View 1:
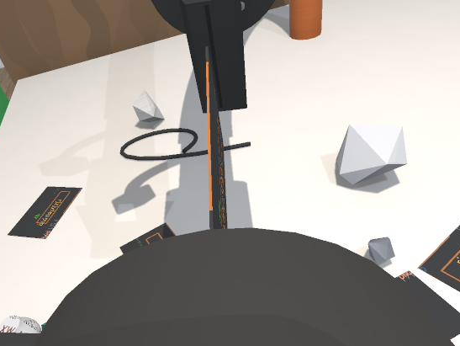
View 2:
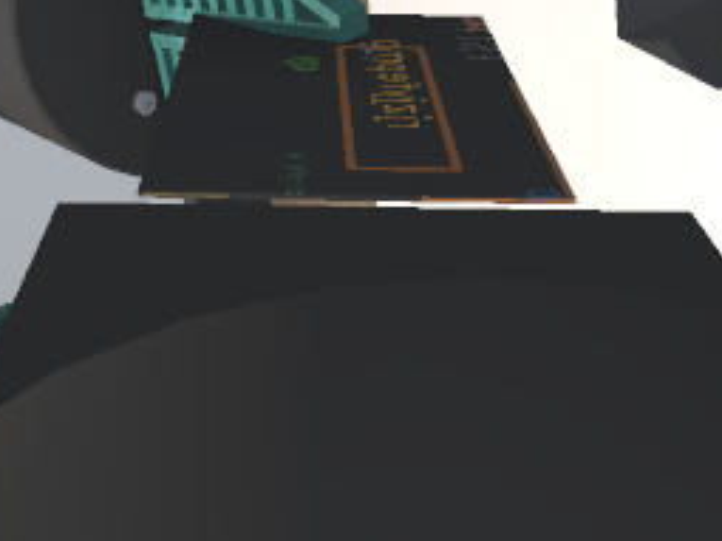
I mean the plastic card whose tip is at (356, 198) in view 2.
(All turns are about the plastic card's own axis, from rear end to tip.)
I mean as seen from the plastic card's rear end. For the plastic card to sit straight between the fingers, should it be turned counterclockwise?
no
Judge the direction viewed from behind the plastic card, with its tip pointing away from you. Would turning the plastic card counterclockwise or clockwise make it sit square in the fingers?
clockwise
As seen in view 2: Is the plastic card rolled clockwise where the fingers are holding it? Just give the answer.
yes
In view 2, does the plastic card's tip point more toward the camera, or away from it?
toward
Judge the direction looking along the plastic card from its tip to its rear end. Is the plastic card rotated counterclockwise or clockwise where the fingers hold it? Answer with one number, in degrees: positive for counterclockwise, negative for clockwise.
-10
